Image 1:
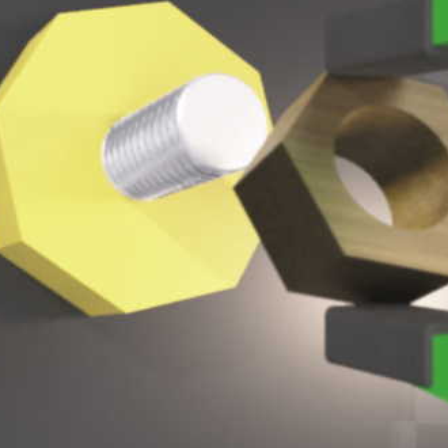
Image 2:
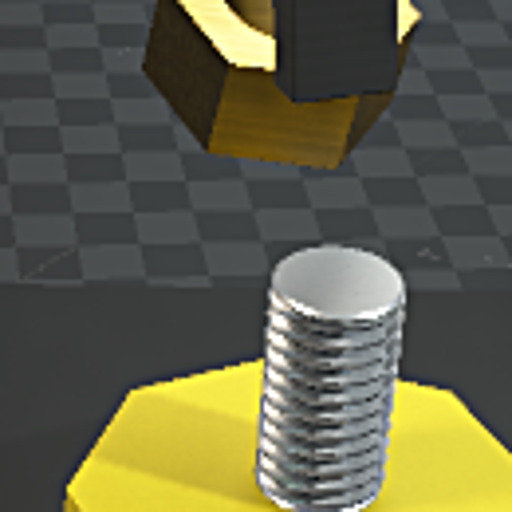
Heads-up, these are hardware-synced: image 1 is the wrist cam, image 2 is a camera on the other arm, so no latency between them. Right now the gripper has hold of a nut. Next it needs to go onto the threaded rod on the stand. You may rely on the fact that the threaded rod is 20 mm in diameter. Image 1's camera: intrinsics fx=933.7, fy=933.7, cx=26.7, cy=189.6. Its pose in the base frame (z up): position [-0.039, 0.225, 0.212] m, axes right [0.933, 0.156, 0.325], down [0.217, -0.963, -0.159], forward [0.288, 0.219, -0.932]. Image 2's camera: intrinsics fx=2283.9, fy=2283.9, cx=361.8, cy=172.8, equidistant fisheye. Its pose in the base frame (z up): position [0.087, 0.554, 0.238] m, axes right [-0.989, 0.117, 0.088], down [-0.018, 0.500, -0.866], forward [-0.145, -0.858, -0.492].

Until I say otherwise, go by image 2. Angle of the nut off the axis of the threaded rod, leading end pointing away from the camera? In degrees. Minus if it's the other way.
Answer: 12.6
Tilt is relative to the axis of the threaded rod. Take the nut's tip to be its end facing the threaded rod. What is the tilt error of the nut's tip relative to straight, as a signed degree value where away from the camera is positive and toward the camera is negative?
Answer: +12.6°
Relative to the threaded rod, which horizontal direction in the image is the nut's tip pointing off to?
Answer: Left
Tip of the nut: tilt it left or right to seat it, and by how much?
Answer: Right by 8.8°
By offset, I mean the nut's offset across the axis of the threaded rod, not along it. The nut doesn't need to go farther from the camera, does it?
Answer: No, it doesn't.
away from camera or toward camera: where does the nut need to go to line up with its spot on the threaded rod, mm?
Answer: toward camera, 16.3 mm
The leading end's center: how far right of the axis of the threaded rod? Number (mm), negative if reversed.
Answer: -12.7
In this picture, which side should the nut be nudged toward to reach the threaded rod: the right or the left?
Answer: It should be nudged toward the right.
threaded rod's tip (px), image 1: (224, 121)
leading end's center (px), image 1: (335, 210)
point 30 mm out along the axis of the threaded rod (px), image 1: (324, 78)
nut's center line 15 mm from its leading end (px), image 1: (388, 171)
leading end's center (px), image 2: (267, 87)
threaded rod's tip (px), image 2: (338, 279)
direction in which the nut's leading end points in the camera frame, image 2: [-0.23, 0.72, 0.66]
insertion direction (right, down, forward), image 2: [-0.09, 0.87, 0.49]
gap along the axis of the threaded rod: 21.5 mm
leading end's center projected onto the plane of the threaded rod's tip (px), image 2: (257, 214)
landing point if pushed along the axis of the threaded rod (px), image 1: (262, 226)
